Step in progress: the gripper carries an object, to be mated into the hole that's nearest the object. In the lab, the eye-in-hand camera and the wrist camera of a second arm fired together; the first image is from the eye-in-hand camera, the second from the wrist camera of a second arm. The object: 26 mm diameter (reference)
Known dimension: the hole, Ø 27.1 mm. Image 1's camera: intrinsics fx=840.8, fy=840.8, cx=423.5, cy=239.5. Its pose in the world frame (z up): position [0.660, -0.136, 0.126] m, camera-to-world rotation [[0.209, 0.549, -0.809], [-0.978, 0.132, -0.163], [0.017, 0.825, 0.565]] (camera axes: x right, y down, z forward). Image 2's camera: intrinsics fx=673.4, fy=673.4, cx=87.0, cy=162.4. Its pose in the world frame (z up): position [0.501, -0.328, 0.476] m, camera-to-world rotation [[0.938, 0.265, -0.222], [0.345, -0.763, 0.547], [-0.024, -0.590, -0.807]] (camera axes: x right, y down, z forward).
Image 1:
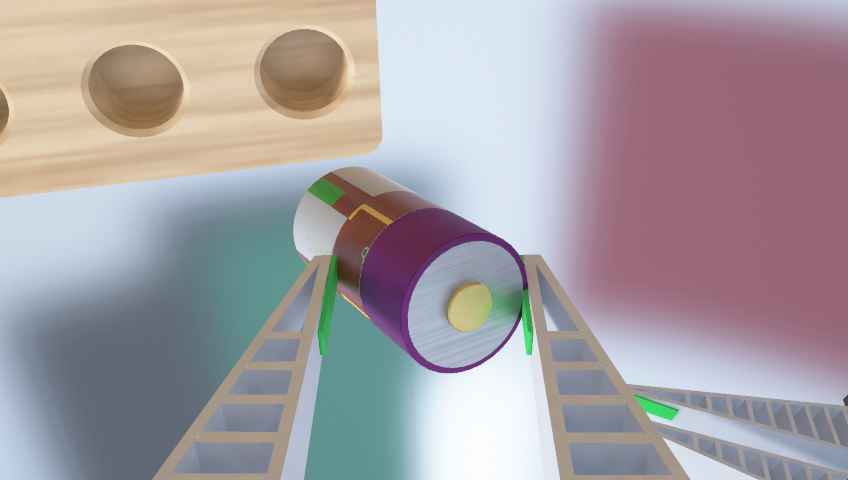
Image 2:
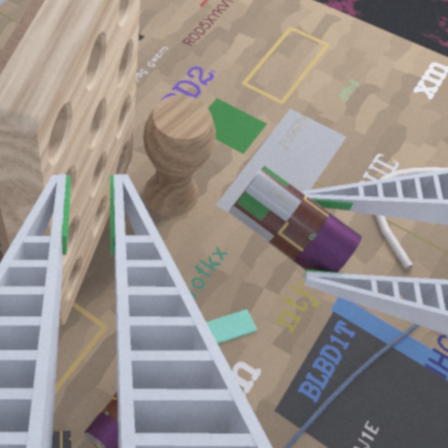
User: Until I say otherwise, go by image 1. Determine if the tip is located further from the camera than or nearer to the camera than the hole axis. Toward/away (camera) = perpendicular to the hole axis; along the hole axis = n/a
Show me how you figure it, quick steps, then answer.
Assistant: Image 1: tip at (348, 223), hole at (305, 73)
Image 2: tip at (245, 188), hole at (60, 133)
Let g be the gap along the axis, d the offset away from image 1's camera, and s the offset to the right in image 1
s ≈ 1.4 mm
In image 1 it looks 33.5 mm out along the axis: 0.39 g + 0.92 d - 0.01 s = 33.5
In image 2 it looks 84.9 mm out along the axis: 0.96 g - 0.24 d - 0.13 s = 84.9
Solving: g = 88.4 mm, d = -1.0 mm
=> Nearer

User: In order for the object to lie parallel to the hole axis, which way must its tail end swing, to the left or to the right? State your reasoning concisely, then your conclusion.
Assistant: Tip at (348, 223)
50 mm back along its center line: (467, 305)
If it were straight, that would be at (387, 377)
The difference has a component of 94.4 px to the right
At about 5.78 px/mm, that's 94.4 / 5.78 = 16.3 mm
Its tail end leans asin(16.3 / 50) = 19° that way, so its tip points to the left
=> Left

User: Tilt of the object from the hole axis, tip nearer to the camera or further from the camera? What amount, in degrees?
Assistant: 10° further

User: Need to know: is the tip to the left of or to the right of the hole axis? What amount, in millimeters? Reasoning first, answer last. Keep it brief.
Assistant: Tip at (348, 223), hole at (305, 73)
Gap along the axis ≈ 88.1 mm
Pushed straight in, it lands at (308, 69)
Its miss has a component of 4.6 px to the right
Scale that way ≈ 3.28 px/mm
Offset = 4.6 / 3.28 = 1.4 mm
=> 1.4 mm right
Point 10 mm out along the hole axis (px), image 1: (308, 86)
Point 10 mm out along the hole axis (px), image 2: (80, 139)
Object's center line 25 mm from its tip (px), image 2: (293, 223)
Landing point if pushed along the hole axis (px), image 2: (59, 137)
